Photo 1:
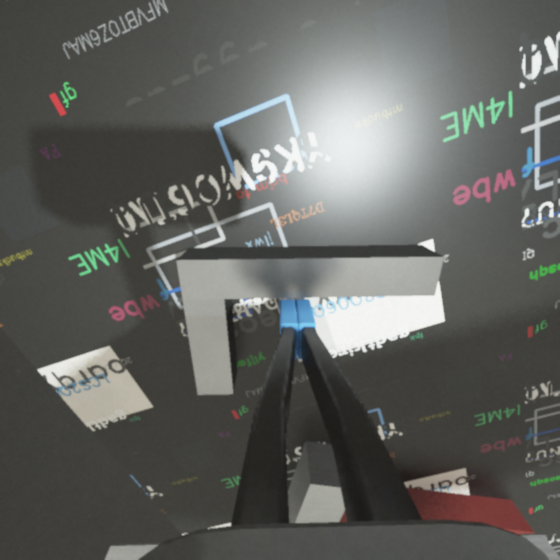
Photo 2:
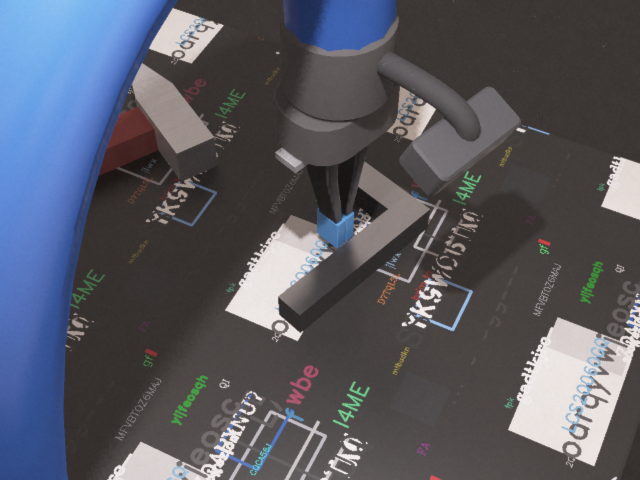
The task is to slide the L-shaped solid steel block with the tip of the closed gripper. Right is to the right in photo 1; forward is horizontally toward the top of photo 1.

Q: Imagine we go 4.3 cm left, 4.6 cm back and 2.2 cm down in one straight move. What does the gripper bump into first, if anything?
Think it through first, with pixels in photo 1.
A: Path of the gripper's tip: (294, 315) to (229, 358)
Height above the table: 1.0 cm to -1.1 cm
After 3.3 cm, a finger hits the table at (259, 325).
Answer: The table
